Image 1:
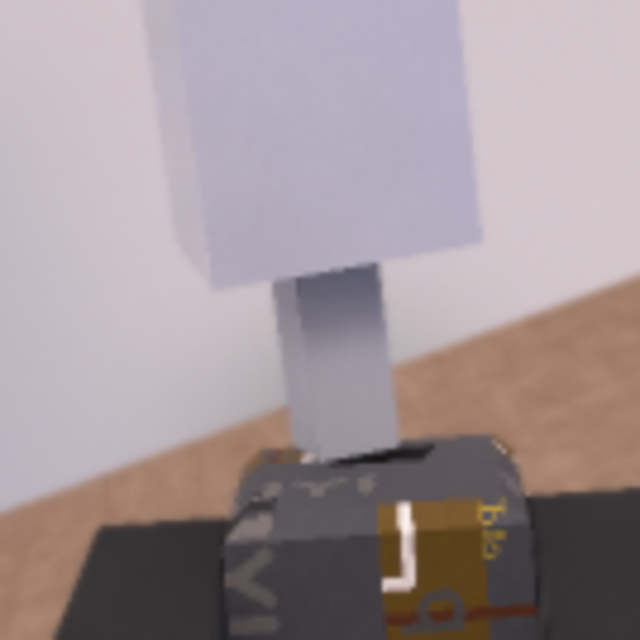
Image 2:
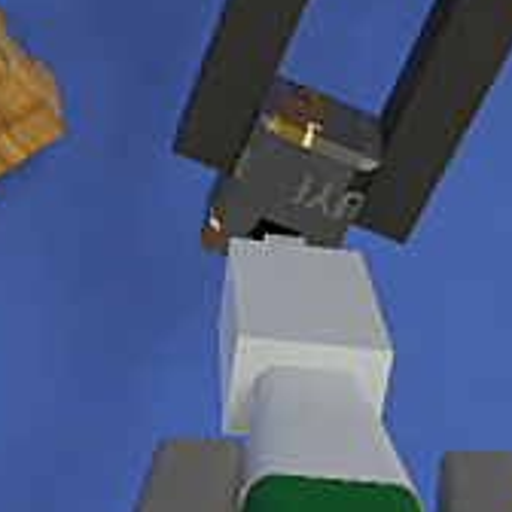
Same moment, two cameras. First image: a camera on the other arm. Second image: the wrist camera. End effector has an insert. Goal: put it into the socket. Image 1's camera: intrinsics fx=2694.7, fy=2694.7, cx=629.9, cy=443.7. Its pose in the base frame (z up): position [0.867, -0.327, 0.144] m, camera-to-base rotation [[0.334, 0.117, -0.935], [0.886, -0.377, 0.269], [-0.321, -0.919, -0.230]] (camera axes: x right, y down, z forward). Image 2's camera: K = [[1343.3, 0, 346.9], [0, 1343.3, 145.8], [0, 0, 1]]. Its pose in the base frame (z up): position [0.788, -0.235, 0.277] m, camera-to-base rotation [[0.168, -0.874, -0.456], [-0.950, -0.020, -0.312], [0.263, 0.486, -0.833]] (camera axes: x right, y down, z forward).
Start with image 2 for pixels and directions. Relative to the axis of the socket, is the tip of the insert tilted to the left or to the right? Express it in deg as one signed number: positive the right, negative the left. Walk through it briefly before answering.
Tip at (282, 248)
50 mm back along its center line: (308, 398)
If it were straight, that would be at (268, 443)
The difference has a component of 36.2 px to the right
At about 8.12 px/mm, that's 36.2 / 8.12 = 4.5 mm
Its rear end leans asin(4.5 / 50) = 5° that way, so its tip points to the left
Answer: -5

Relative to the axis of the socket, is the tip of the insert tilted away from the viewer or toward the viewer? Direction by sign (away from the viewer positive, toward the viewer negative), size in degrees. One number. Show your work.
Tip at (282, 248)
50 mm back along its center line: (308, 398)
If it were straight, that would be at (268, 443)
The difference has a component of 44.8 px toward the viewer
At about 6.7 px/mm, that's 44.8 / 6.7 = 6.7 mm
Its rear end leans asin(6.7 / 50) = 8° that way, so its tip points away from the viewer
Answer: +8

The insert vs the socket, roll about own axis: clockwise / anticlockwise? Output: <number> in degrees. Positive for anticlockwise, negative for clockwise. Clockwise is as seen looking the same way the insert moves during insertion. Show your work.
Across its tip, its midline runs from (258, 245) to (306, 251)
Matched to the socket, that would run from (260, 240) to (304, 256)
So it's rolled about 15° anticlockwise
Answer: +15

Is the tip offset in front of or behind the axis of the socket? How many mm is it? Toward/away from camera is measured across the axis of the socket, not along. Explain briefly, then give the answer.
Image 2: tip at (282, 248), socket at (274, 237)
Image 1: tip at (352, 446), socket at (377, 455)
Let g be the gap along the axis, d the offset away from image 2's camera, and s the offset to the right in image 2
s ≈ 1.4 mm
In image 2 it looks 1.5 mm out along the axis: 0.48 g + 0.88 d - 0.01 s = 1.5
In image 1 it looks 0.8 mm out along the axis: 0.98 g + 0.19 d - 0.06 s = 0.8
Solving: g = 0.6 mm, d = 1.4 mm
Answer: behind, 1.4 mm
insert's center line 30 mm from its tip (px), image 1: (301, 42)
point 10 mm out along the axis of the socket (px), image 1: (367, 320)
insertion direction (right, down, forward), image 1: [0.05, 0.98, 0.20]
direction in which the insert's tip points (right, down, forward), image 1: [0.08, 0.93, 0.35]
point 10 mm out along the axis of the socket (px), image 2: (271, 269)
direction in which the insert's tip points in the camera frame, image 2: [-0.11, -0.29, 0.95]
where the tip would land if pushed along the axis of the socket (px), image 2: (282, 246)
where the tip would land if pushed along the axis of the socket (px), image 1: (352, 455)
